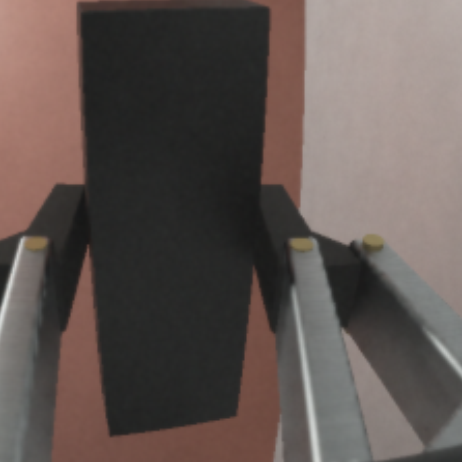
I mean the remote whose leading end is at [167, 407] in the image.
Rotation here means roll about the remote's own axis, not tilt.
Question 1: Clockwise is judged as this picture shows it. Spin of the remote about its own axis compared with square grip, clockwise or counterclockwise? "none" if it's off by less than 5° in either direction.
Counterclockwise
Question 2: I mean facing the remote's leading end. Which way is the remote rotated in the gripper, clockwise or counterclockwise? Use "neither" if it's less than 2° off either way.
Clockwise
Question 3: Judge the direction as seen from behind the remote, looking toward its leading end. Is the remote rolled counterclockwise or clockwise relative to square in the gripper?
Counterclockwise
